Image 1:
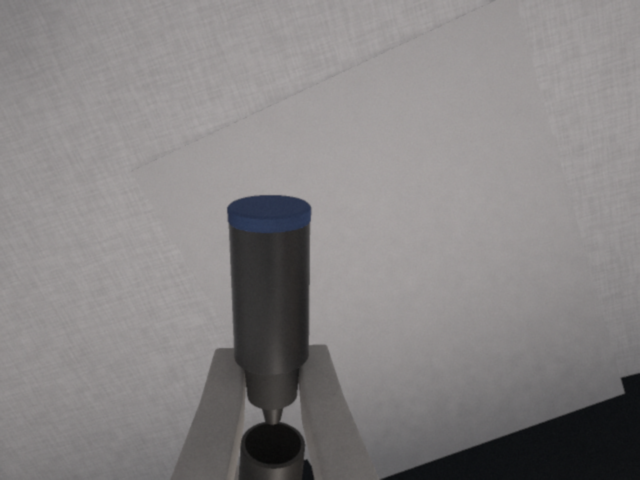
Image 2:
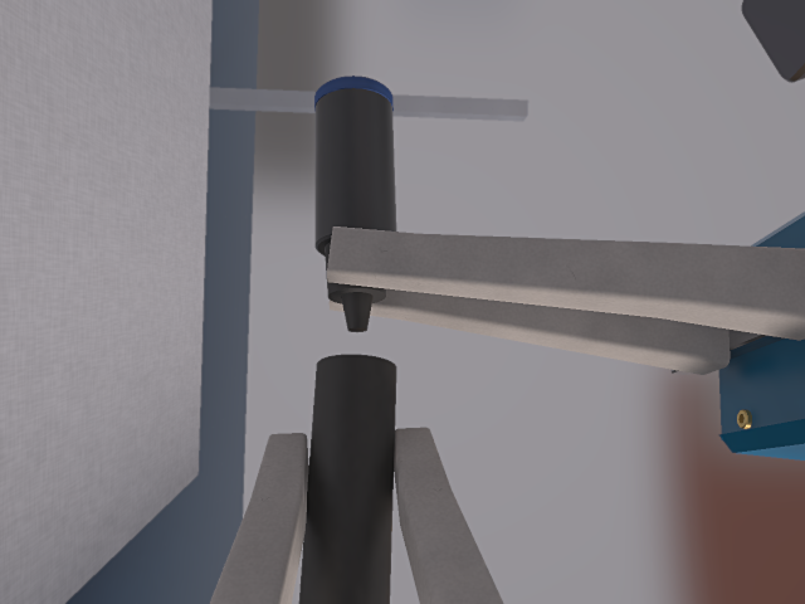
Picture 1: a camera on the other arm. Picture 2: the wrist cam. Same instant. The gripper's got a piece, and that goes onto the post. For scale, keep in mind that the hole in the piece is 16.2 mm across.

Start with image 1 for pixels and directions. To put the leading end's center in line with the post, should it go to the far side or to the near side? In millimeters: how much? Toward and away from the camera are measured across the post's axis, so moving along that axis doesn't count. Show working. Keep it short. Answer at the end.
Image 1: leading end at (273, 442), post at (272, 419)
Image 2: leading end at (356, 365), post at (357, 330)
Let g be the gap along the axis, d the offset away from image 1's camera, and s the offset to the right in image 1
s ≈ 0.0 mm
In image 1 it looks 6.5 mm out along the axis: 0.79 g - 0.61 d = 6.5
In image 2 it looks -0.3 mm across the axis (right is positive): -1.0 d - 0.02 s = -0.3
Solving: g = 8.5 mm, d = 0.3 mm
Answer: Near side, 0.3 mm
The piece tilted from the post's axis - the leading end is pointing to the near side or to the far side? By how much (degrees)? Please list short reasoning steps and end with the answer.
Leading end at (273, 442)
10 mm back along its center line: (270, 469)
If it were straight, that would be at (273, 470)
The difference has a component of 1.6 px to the far side
At about 2.48 px/mm, that's 1.6 / 2.48 = 0.6 mm
Its tail end leans asin(0.6 / 10) = 3° that way, so its leading end points to the near side
Answer: Near side, 3°
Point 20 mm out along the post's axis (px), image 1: (273, 475)
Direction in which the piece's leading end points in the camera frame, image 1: [0.10, -0.92, -0.38]
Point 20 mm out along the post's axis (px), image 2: (358, 415)
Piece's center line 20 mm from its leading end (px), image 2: (352, 452)
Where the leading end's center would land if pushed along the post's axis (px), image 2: (356, 330)
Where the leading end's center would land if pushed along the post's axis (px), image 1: (272, 418)
